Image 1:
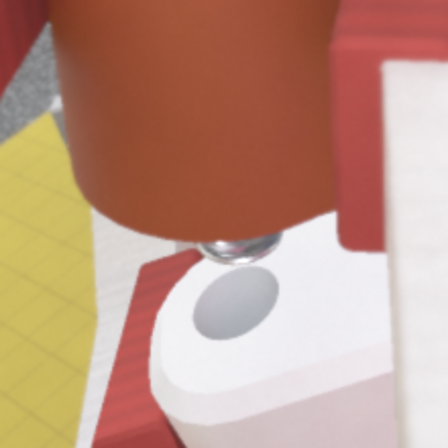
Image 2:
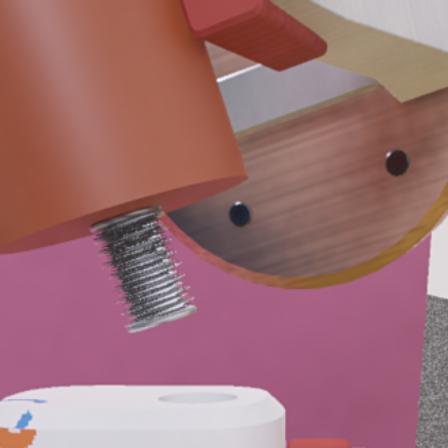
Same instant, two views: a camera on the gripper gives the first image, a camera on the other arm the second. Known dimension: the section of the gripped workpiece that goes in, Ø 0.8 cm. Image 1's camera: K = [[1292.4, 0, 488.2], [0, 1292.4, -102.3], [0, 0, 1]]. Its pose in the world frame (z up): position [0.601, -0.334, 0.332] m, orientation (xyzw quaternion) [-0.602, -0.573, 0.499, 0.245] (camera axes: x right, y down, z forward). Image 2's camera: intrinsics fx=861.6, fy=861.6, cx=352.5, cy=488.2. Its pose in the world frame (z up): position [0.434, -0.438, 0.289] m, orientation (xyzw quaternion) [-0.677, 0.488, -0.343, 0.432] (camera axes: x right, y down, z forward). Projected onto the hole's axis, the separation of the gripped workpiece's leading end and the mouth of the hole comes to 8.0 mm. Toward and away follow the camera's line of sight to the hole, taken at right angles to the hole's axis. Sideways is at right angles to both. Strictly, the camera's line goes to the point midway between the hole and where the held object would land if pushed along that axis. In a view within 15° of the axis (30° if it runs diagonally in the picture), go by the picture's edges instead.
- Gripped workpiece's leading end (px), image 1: [240, 236]
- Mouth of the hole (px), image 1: [235, 302]
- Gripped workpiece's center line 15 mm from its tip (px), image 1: [228, 99]
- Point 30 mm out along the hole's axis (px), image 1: [102, 62]
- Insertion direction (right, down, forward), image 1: [0.26, 0.81, 0.52]
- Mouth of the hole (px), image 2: [198, 397]
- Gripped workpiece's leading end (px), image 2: [163, 321]
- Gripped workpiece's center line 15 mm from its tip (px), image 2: [111, 177]
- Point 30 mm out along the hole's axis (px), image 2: [185, 95]
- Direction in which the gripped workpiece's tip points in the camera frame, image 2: [0.29, 0.92, 0.28]
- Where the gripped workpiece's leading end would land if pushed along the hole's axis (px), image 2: [167, 397]
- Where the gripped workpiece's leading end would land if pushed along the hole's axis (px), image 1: [271, 294]
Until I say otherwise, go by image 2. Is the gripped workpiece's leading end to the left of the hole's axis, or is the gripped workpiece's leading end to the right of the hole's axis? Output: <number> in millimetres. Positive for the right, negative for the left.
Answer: -3.3
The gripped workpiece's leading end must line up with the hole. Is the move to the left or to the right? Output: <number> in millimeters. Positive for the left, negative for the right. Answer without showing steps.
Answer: -3.3
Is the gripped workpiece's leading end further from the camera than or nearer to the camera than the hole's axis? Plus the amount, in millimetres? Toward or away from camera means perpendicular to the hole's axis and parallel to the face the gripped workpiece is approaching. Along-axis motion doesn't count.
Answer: 1.2 mm further
